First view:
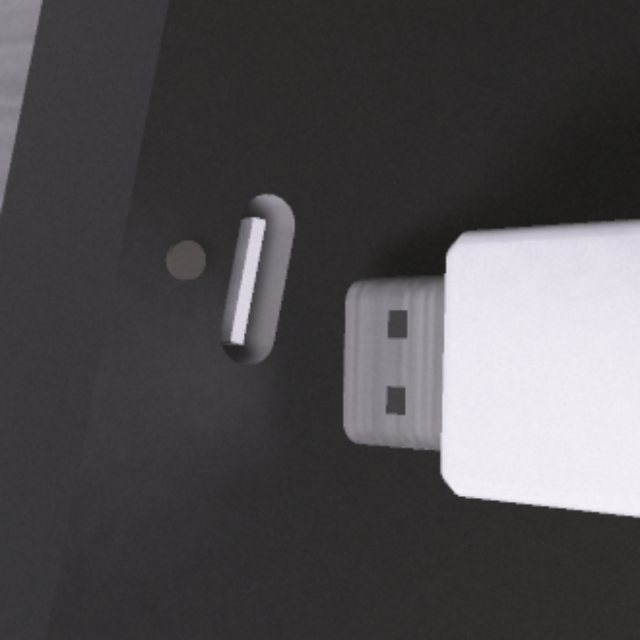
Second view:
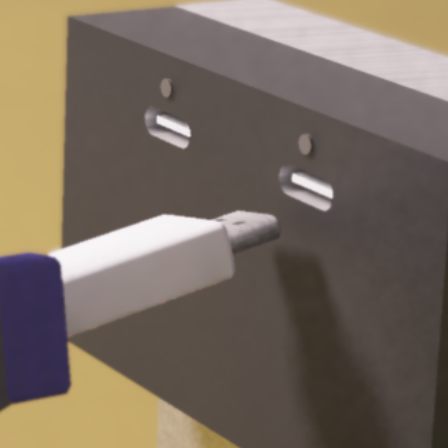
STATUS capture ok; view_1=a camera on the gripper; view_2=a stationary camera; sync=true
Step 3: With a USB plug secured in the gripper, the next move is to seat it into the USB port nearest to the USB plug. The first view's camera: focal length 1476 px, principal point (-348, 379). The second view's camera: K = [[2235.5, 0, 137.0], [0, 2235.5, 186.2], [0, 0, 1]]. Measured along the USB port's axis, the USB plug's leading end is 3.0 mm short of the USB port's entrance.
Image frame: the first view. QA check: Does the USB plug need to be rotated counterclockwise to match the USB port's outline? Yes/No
No
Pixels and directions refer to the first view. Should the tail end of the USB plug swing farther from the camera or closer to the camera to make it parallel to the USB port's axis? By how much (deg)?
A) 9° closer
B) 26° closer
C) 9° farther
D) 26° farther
A
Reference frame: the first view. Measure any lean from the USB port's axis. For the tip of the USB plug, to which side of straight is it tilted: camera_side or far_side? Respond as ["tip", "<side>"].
["tip", "camera_side"]
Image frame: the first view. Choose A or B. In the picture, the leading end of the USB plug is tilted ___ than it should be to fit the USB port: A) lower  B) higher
B
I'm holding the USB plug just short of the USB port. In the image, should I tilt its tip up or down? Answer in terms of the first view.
Down
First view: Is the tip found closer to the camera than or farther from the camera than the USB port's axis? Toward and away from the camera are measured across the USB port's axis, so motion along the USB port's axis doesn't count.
farther
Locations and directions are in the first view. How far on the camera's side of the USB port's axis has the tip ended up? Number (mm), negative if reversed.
-3
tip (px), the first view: (358, 361)
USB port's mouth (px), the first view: (257, 279)
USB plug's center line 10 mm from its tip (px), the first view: (546, 365)
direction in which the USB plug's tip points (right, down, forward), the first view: [-0.38, -0.03, 0.92]
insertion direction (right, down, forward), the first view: [-0.23, 0.00, 0.97]
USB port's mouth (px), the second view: (305, 186)
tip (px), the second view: (259, 224)
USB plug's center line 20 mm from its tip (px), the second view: (89, 283)
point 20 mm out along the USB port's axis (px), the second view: (133, 211)
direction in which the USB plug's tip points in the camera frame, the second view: [0.84, -0.28, 0.47]
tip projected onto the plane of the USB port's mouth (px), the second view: (283, 220)
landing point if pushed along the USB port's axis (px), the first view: (319, 361)
